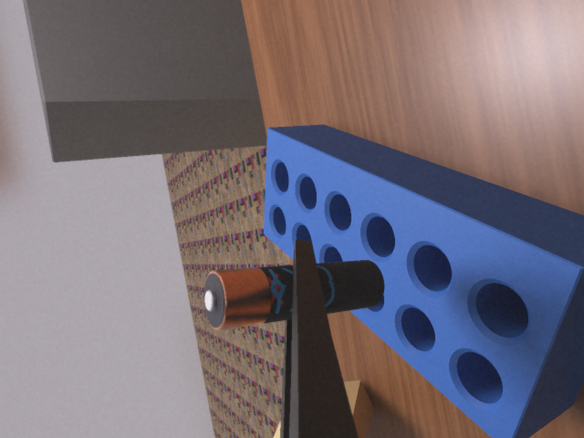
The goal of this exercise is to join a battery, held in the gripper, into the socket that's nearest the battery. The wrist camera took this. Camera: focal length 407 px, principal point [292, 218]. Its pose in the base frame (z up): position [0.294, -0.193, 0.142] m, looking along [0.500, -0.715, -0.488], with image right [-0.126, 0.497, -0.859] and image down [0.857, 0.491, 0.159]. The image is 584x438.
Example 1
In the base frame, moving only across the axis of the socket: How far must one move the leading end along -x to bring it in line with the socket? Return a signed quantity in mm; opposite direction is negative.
-1.8
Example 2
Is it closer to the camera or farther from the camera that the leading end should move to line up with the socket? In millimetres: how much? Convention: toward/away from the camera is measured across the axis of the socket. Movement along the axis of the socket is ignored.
1.1 mm farther
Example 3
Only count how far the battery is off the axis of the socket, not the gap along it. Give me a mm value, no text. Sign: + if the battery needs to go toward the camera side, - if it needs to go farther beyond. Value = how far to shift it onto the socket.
-1.1
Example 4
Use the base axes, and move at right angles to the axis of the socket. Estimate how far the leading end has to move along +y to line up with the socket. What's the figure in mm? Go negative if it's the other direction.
0.3
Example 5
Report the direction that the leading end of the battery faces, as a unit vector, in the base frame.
[0.16, 0.04, -0.99]
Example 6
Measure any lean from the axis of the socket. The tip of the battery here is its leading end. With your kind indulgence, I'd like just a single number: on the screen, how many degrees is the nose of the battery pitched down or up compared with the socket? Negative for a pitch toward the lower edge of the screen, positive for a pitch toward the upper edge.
-7.9°
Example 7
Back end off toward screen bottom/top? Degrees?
Toward screen top, 7.9°
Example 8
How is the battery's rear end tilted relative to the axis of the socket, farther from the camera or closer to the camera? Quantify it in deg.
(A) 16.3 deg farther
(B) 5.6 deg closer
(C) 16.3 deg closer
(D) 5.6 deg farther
B
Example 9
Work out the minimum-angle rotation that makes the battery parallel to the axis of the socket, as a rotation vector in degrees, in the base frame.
[-2, 9, 0]
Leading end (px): [368, 283]
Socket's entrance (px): [428, 269]
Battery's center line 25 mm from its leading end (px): [300, 290]
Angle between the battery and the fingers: 62.8 deg
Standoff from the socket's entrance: 26.7 mm
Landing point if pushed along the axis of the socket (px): [429, 264]
